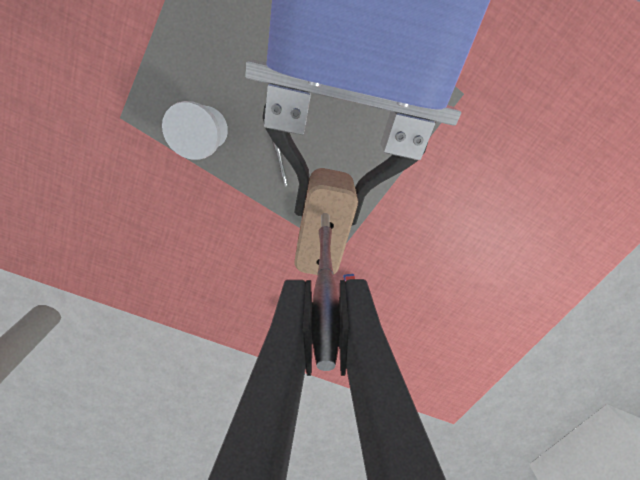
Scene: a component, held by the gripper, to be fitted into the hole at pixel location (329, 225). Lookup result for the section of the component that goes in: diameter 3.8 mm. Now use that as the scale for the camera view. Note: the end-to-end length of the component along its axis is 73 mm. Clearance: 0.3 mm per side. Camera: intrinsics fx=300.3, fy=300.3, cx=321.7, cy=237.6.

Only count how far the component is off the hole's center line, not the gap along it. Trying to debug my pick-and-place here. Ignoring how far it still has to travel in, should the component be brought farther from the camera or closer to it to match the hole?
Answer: Farther
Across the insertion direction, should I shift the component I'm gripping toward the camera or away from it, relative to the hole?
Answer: I should shift it away from the camera.
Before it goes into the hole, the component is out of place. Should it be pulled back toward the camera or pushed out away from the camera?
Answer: Pushed out
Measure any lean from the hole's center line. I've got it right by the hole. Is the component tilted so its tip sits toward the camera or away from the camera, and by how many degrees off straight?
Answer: Tip toward the camera, 5°
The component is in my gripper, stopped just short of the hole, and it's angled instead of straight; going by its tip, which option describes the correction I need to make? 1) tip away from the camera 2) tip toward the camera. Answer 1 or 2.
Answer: 1
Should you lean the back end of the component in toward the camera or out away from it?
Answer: toward
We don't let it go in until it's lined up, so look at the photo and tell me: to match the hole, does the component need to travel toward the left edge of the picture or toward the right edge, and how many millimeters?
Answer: Toward the right edge, 2.0 mm
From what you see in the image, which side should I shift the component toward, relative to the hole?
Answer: The right
